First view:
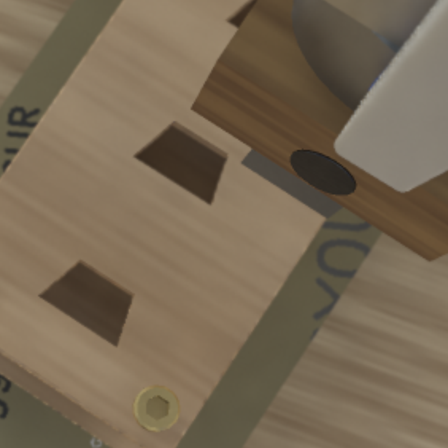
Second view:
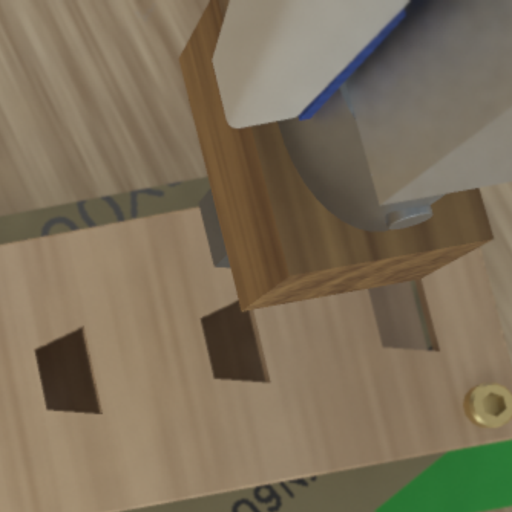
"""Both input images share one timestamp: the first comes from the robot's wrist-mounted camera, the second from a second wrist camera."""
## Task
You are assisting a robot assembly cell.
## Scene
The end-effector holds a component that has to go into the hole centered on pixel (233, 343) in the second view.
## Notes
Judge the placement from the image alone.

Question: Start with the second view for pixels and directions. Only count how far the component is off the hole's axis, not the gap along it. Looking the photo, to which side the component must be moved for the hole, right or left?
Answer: Right

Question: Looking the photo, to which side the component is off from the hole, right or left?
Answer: Left

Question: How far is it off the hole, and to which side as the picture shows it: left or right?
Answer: 4 mm to the left

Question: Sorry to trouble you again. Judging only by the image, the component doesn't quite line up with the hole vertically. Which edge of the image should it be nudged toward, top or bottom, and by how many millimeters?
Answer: Bottom, 13 mm

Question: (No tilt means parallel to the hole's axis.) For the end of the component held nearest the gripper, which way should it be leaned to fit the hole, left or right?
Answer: left

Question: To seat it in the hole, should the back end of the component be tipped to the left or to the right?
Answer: left

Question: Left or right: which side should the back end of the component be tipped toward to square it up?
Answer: Left

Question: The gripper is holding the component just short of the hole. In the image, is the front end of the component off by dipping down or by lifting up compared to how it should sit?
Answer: down
